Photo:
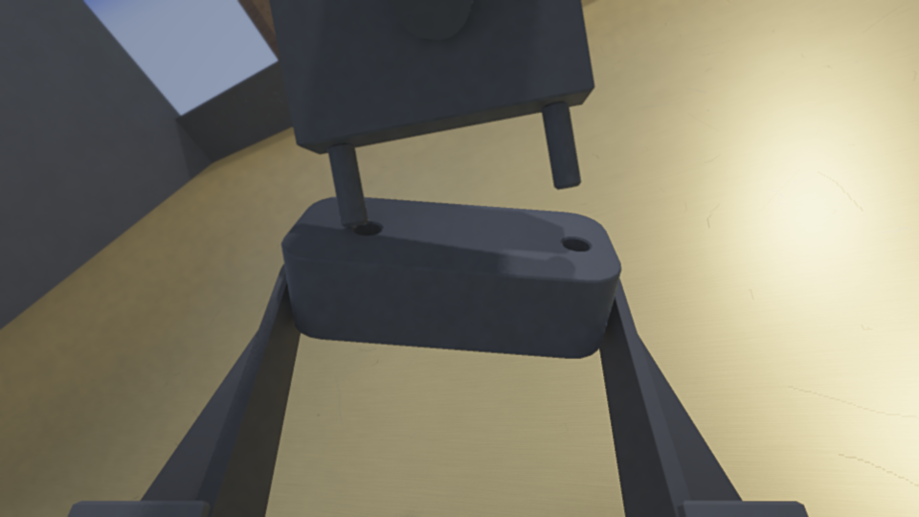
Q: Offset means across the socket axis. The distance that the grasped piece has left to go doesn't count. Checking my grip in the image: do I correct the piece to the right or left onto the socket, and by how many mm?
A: Right, 2.6 mm
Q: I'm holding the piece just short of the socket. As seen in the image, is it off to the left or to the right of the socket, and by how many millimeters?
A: To the left, 2.6 mm
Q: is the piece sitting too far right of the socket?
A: no
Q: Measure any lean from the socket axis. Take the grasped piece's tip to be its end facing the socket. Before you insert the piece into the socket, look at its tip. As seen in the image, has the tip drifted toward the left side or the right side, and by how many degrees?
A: The right side, 13.7 degrees
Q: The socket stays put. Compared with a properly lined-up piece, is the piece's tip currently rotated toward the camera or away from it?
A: The tip is rotated 28.2° toward the camera.
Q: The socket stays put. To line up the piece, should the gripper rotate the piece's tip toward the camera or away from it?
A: Rotate the tip 28.2° away from the camera.
